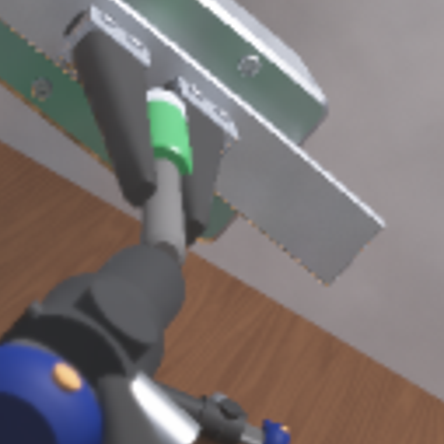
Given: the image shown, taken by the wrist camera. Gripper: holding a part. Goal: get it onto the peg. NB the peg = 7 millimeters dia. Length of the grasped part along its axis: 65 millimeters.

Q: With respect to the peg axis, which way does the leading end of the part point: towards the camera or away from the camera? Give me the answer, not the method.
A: away
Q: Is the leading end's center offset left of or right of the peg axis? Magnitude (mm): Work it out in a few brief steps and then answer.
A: Leading end at (143, 287), peg at (163, 256)
Gap along the axis ≈ 15.7 mm
Pushed straight on, it lands at (143, 255)
Its miss has a component of 20.0 px left
Scale that way ≈ 6.55 px/mm
Offset = 20.0 / 6.55 = 3.1 mm
Answer: 3.1 mm left
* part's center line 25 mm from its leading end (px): (98, 338)
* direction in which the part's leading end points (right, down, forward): [0.30, -0.30, 0.91]
